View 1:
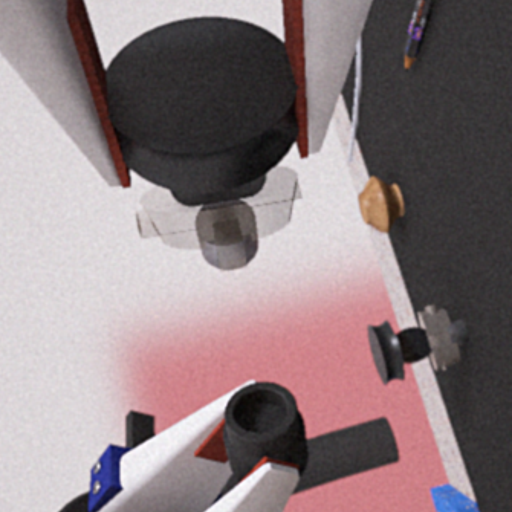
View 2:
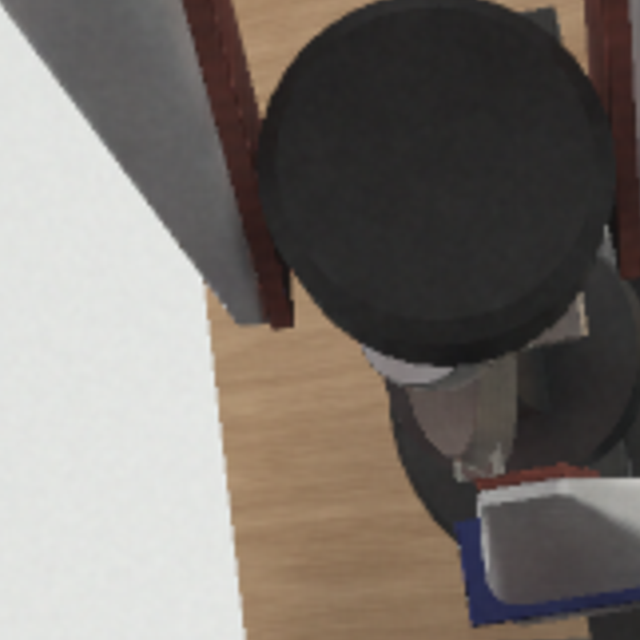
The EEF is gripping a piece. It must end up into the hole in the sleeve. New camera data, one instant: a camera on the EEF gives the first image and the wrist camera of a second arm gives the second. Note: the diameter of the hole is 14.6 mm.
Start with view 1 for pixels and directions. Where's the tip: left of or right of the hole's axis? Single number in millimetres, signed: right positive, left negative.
-0.5

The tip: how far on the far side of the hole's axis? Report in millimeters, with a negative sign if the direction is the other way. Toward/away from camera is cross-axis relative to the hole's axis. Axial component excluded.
4.9

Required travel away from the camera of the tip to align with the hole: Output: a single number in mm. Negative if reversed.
-4.9

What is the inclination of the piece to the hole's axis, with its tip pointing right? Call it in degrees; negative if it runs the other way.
0

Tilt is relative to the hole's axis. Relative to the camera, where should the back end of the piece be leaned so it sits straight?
Away from the camera

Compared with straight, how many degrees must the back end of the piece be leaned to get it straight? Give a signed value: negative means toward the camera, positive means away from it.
+15°
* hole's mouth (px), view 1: [260, 409]
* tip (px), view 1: [230, 247]
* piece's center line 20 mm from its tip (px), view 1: [219, 190]
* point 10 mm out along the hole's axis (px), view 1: [256, 386]
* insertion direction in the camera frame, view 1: [0.08, 0.74, 0.67]
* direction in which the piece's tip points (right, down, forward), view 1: [0.04, 0.55, 0.83]
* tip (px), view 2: [415, 325]
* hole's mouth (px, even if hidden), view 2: [447, 230]
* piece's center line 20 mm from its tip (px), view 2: [466, 340]
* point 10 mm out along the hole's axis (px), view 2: [451, 252]
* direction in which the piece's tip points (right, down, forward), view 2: [-0.17, 0.02, -0.99]
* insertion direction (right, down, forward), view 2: [0.08, -0.03, -1.00]
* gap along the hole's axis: 53.7 mm
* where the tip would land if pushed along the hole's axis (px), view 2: [383, 234]
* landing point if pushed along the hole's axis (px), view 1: [256, 395]

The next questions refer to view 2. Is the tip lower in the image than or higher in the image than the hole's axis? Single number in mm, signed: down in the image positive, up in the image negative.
0.3
